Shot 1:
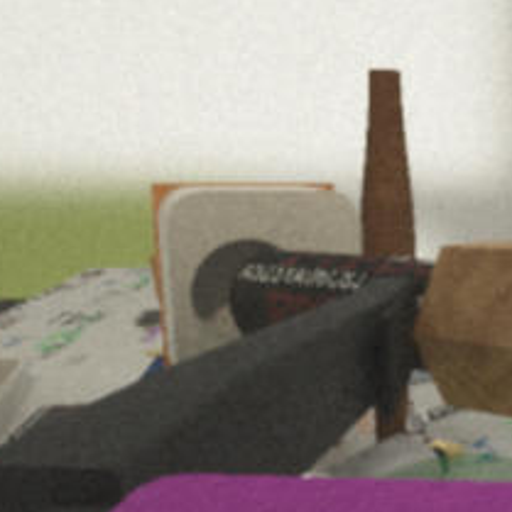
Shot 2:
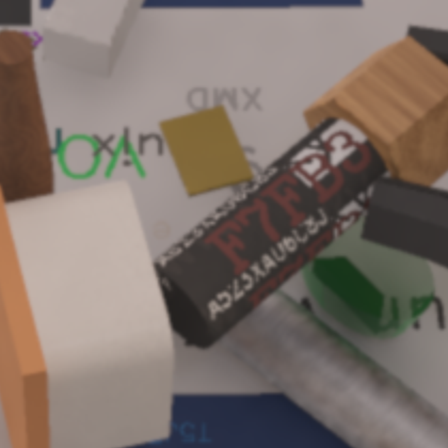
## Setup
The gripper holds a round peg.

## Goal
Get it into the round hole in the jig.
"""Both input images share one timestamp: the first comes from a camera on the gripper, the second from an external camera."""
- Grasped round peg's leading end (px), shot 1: [270, 298]
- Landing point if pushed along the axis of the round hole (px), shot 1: [265, 293]
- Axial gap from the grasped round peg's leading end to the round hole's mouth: 8.6 mm
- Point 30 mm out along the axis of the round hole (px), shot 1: [267, 309]
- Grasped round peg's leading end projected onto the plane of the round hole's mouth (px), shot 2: [147, 314]
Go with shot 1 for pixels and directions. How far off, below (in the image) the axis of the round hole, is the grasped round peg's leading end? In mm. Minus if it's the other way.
+0.5
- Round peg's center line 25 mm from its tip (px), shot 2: [236, 258]
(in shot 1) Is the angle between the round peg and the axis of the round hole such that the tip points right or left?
Left
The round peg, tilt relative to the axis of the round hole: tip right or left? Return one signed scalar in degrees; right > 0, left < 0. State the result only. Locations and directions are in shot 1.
-29
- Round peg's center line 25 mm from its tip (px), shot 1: [327, 304]
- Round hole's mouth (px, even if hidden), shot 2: [152, 328]
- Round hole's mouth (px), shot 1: [249, 293]
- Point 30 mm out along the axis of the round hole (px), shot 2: [250, 307]
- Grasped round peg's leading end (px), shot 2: [176, 308]
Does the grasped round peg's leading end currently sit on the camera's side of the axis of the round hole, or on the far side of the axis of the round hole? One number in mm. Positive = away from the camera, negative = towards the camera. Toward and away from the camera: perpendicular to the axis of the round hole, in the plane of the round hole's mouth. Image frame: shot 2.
+2.7
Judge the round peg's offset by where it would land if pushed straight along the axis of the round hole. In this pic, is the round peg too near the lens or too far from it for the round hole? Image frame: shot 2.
Too far
